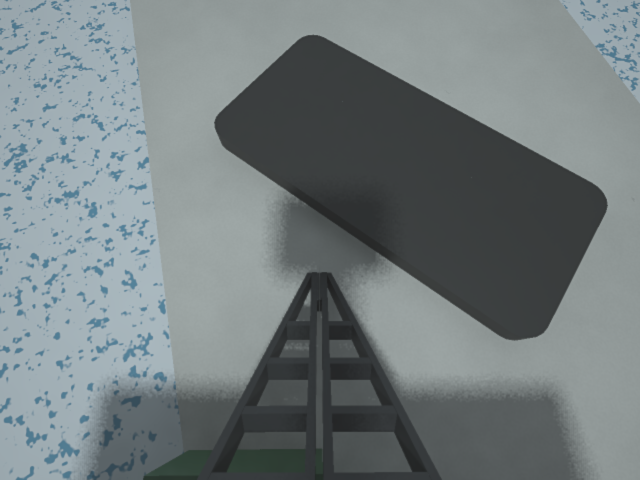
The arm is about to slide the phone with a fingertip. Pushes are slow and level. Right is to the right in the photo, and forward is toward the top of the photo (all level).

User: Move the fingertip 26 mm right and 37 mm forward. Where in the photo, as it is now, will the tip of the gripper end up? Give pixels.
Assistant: [386, 184]

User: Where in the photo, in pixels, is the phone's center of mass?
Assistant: [399, 165]

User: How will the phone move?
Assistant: It slides along with almost no turn.
